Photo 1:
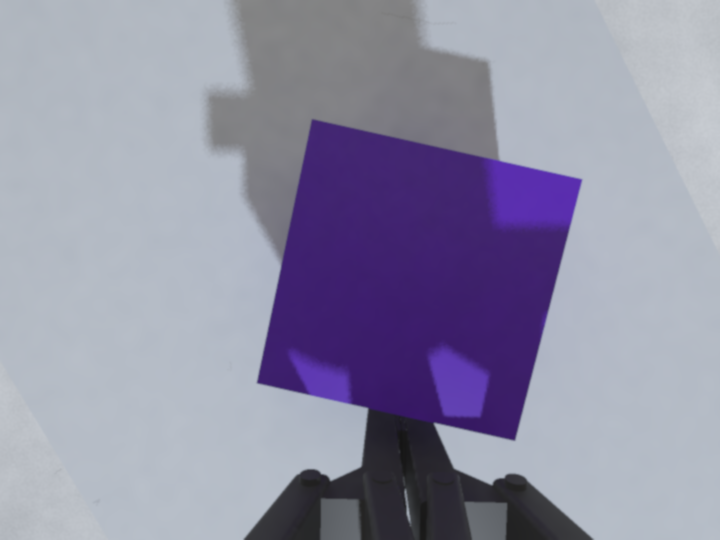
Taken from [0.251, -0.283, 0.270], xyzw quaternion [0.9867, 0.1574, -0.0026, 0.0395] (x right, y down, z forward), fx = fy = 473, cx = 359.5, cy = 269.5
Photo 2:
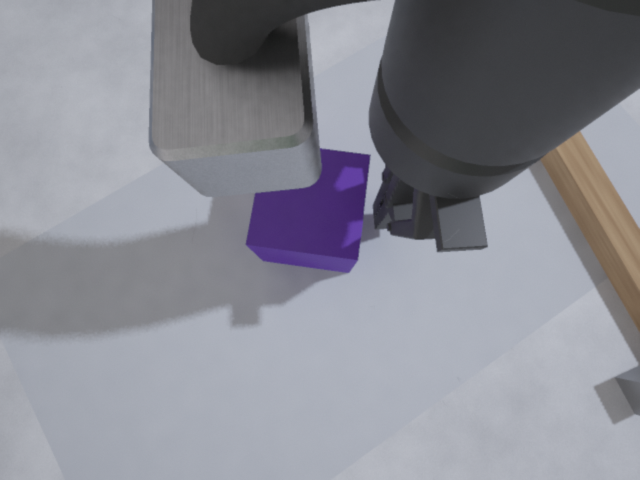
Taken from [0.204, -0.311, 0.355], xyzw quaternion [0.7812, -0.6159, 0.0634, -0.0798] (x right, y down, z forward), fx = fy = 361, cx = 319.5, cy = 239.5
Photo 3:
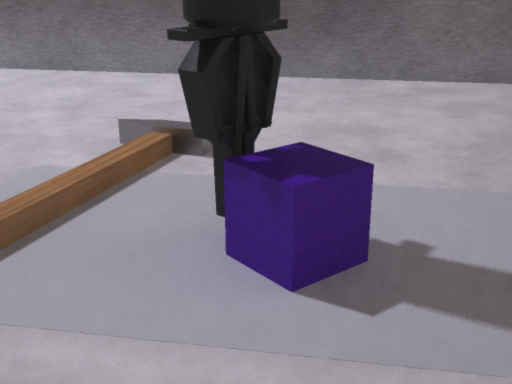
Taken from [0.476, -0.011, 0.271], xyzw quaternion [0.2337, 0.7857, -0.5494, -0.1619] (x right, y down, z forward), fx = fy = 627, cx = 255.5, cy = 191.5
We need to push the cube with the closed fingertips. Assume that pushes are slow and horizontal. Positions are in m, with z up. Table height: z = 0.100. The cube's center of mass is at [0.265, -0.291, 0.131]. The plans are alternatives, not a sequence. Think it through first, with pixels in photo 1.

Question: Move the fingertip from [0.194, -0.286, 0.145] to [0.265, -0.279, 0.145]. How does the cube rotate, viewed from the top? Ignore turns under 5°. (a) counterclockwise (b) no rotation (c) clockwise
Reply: Center of mass: [405, 272]
Path: [159, 174] to [425, 234]
Looking along the push, its line passes 0.012 m left of the center of mass.
Pushing on the left turns it clockwise.
Answer: c

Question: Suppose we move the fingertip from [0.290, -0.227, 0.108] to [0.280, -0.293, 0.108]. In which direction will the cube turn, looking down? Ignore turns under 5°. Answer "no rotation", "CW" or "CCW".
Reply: Center of mass: [405, 272]
Path: [533, 109] to [440, 287]
Looking along the push, its line passes 0.016 m left of the center of mass.
Pushing on the left turns it clockwise.
Answer: CW
